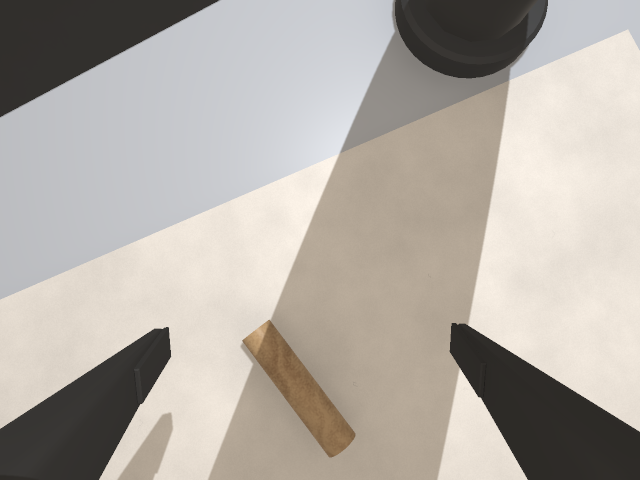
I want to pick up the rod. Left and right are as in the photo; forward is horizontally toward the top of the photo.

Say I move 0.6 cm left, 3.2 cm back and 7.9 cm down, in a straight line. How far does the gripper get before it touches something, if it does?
All the way

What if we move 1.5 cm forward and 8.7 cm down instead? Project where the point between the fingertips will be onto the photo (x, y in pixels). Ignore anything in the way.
(311, 291)

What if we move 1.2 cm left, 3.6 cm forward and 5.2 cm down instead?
(282, 240)

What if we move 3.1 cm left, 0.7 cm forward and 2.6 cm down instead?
(225, 314)
